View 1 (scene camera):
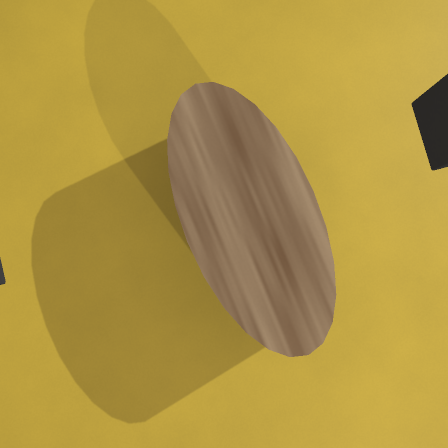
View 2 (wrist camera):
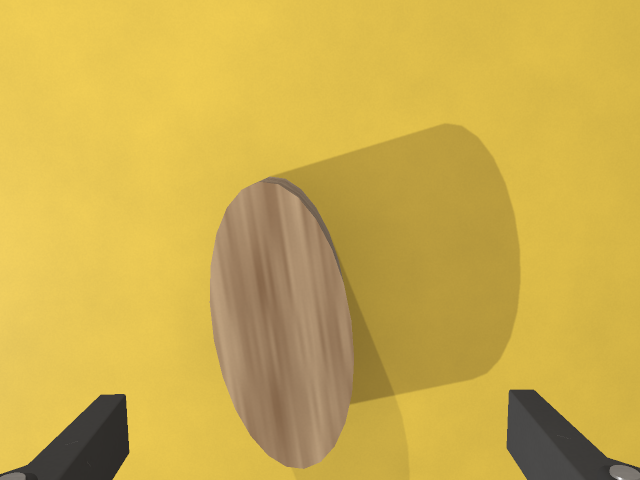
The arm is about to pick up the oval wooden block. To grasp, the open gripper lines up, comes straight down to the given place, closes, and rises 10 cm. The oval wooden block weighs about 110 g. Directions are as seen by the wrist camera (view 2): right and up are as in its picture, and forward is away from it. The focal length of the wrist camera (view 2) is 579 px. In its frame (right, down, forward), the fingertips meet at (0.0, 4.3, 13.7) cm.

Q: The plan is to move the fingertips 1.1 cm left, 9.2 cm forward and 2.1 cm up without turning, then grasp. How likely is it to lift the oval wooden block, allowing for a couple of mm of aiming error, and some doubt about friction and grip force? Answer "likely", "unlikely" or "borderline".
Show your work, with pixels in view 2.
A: Open fingertips: (176, 296) and (403, 293)
Their height above the table: 1.5 cm
Way in: clear.
The fingers overlap it by 2.9 cm from their tips.
Width at the pads: 4.8 cm
Once gripped, the pads press on it head-on.
Weight: about 110 g
Center of mass: (285, 313), 0.6 cm horizontally from the middle of where it's gripped
The pads can hold that.
Answer: likely

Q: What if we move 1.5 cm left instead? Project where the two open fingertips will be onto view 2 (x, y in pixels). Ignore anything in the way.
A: (63, 424) and (443, 419)

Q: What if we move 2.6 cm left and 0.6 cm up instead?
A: (18, 396) and (397, 392)
